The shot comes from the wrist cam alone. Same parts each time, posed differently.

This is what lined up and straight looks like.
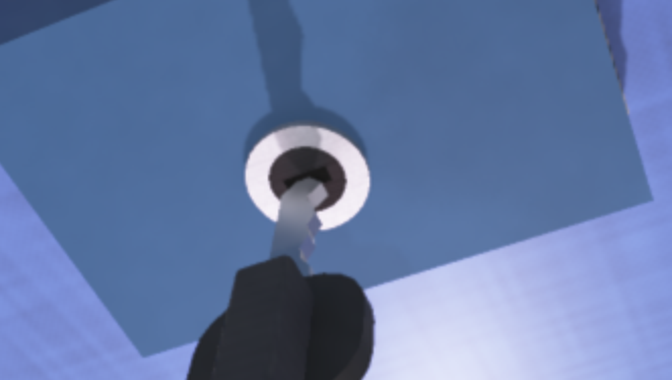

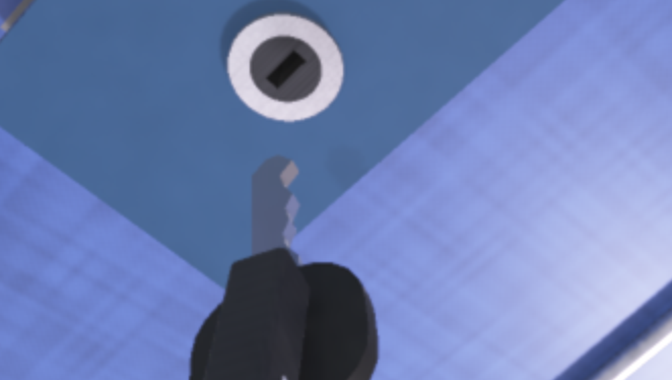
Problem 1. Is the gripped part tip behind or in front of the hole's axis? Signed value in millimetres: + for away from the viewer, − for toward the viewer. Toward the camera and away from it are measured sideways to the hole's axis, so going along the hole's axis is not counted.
5.1
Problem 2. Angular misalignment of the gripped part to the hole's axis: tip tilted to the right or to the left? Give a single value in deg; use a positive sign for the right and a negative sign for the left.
-7
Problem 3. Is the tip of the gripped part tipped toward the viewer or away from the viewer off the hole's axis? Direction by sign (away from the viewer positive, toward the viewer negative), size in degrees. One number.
-6
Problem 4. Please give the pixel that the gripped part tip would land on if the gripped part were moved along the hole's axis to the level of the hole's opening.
(287,94)
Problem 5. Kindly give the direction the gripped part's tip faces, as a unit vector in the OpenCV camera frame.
[-0.12, -0.66, 0.74]
